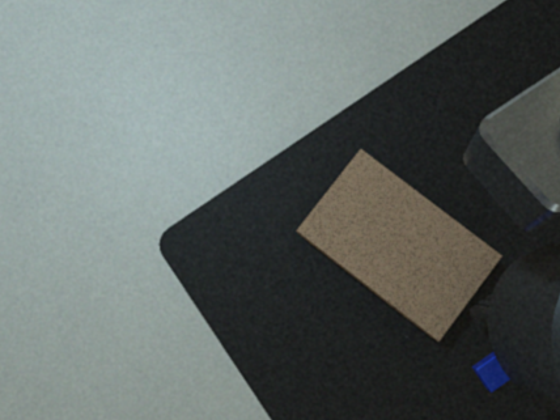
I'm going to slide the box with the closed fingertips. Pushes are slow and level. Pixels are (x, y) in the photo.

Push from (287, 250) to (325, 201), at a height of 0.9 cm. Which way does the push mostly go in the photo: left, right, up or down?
up

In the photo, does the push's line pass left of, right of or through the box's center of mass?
Left of it

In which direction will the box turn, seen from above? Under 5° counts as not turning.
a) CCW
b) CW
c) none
b
